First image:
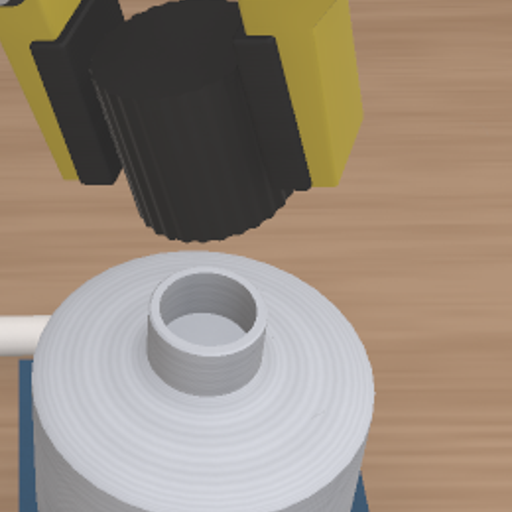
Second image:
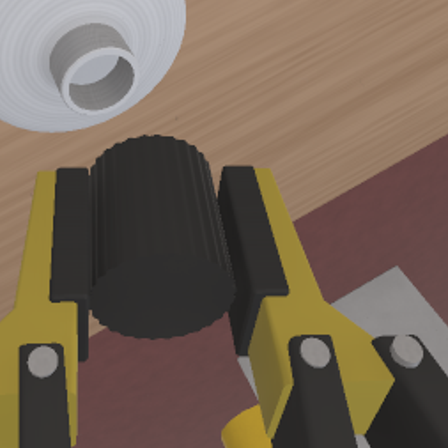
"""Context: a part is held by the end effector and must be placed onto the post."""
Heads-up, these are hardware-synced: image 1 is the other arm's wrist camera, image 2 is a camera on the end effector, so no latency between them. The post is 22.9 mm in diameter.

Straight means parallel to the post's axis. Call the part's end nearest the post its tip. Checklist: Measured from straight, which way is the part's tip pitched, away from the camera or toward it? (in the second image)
The tip is pitched 6.2° away from the camera.
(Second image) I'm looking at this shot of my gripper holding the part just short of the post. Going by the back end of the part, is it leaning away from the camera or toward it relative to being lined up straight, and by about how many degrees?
Toward the camera, 6.2°
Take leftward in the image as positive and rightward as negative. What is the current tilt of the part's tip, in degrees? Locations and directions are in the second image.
-16.4°
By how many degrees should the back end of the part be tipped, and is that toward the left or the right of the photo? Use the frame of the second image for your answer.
16.4°, toward the right.
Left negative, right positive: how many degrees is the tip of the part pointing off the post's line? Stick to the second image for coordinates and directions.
16.4°
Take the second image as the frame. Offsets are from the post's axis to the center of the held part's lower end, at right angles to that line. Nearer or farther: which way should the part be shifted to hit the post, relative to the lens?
Nearer
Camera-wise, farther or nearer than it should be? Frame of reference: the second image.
Farther
